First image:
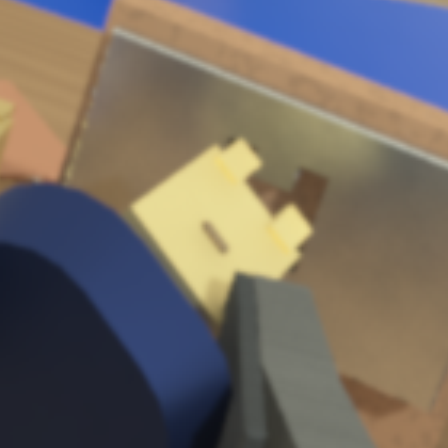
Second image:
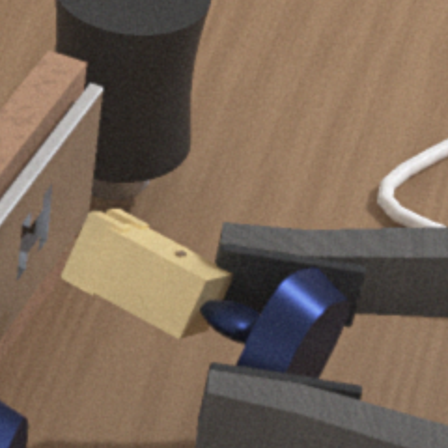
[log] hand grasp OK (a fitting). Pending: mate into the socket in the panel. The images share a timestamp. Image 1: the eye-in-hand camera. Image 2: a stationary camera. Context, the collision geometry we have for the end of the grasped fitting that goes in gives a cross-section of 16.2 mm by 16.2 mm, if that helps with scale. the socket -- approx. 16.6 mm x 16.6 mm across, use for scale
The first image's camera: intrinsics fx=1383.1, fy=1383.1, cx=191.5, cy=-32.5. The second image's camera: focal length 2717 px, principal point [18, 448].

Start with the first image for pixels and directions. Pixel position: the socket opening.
[261, 205]
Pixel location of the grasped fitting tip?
[239, 211]
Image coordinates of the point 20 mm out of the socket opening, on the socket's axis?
[227, 251]
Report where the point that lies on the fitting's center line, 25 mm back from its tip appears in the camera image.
[160, 279]
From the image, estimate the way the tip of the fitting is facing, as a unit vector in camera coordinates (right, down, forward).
[0.43, -0.19, 0.88]
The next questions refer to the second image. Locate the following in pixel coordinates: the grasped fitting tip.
[87, 242]
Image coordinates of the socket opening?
[34, 232]
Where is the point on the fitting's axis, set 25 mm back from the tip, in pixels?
[184, 294]
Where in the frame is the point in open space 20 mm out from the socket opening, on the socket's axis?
[117, 260]
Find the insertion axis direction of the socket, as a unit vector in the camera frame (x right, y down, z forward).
[-0.91, -0.33, 0.26]
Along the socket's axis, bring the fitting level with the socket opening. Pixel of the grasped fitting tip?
[33, 223]
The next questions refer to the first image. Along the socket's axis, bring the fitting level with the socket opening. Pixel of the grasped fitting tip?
[261, 183]
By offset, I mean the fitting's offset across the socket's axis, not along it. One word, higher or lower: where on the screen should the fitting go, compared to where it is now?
lower
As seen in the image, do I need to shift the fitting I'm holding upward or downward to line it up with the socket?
downward
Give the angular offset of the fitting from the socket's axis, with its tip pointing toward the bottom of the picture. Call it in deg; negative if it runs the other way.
-2
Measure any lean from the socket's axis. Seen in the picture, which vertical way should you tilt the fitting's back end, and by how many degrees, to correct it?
Up, 2°
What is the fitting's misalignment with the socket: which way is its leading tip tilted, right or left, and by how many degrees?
Right, 9 degrees
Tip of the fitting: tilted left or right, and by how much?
Right by 9°
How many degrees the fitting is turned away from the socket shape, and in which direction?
30° clockwise
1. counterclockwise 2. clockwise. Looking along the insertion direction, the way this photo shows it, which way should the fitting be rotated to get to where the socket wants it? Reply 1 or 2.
1
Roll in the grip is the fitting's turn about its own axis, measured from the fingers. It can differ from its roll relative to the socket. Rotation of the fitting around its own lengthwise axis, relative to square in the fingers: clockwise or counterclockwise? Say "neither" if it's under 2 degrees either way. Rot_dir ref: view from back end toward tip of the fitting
clockwise
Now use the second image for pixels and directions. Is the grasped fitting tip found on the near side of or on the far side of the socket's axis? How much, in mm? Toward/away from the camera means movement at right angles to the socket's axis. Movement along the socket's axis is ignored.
3 mm to the near side
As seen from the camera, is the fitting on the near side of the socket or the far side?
near
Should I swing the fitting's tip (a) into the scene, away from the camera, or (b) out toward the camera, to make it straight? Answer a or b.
b
